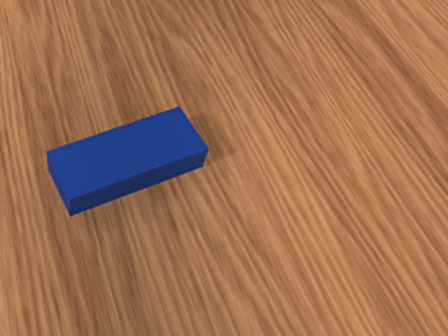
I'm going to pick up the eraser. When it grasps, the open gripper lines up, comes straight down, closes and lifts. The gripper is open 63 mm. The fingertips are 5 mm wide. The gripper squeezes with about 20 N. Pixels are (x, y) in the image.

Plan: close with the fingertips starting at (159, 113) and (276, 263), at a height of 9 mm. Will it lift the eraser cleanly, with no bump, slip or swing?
No
